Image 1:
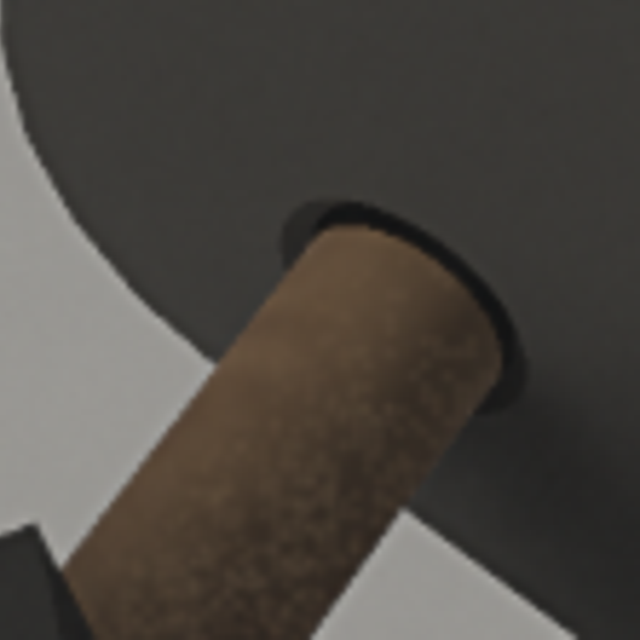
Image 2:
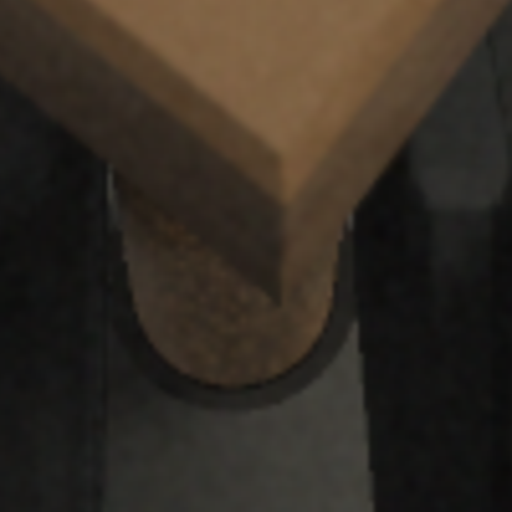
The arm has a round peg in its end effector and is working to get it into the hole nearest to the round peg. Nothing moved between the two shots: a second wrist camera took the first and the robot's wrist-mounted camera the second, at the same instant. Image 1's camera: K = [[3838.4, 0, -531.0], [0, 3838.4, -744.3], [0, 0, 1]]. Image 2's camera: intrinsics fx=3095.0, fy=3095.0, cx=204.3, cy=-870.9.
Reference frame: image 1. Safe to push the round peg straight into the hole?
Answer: Yes. It's lined up and straight, so push it straight in.
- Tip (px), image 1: (402,311)
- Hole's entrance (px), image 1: (401,307)
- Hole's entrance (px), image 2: (232,275)
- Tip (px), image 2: (232,278)
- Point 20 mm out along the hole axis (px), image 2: (229,144)
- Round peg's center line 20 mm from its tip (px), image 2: (229,150)
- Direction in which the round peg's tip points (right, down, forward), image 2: [0.01, 0.50, 0.86]
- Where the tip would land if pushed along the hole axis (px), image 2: (232,279)
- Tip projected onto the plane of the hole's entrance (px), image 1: (404,308)
